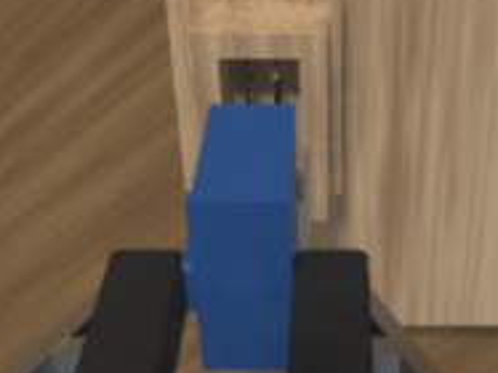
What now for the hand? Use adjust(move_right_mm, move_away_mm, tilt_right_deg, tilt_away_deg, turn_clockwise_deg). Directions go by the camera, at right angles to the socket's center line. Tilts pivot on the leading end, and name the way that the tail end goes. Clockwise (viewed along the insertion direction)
adjust(0.0, 0.0, 0, 0, 0)

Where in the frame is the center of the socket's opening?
(262, 133)

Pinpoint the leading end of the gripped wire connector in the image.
(256, 179)

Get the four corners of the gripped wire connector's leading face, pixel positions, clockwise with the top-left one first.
(209, 102), (295, 102), (299, 248), (222, 248)

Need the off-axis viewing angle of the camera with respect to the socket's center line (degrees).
33°

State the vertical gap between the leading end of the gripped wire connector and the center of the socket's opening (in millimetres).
11 mm

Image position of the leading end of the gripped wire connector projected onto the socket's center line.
(256, 179)

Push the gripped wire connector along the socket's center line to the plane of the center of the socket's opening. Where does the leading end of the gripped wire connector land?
(262, 133)

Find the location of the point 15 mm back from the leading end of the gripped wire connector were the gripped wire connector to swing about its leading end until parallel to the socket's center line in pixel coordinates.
(248, 250)
